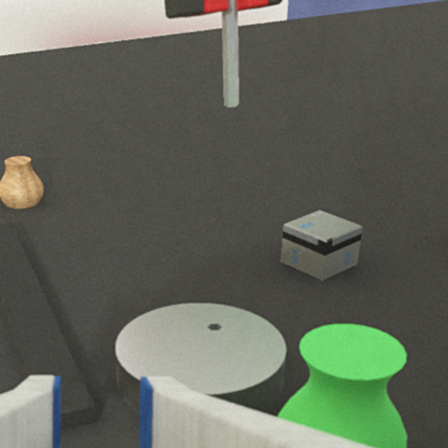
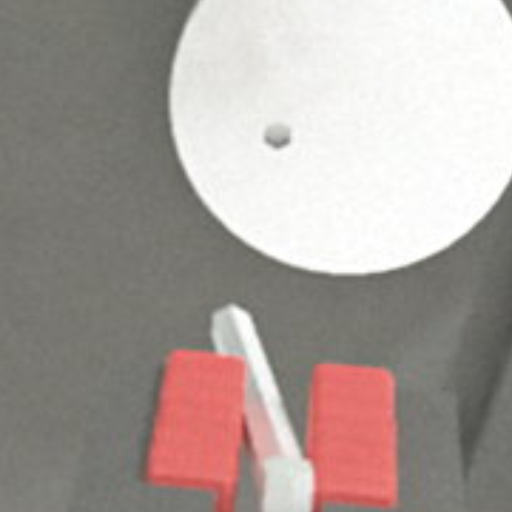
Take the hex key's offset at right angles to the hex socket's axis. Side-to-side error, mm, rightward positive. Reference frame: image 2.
-5.3 mm

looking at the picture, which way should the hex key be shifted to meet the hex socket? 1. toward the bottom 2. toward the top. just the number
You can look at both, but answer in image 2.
2

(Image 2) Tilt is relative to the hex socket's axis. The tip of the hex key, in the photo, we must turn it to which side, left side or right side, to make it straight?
right

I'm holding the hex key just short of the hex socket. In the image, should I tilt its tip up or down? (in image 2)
Up

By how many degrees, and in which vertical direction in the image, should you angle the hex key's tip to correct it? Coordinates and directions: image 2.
4° up
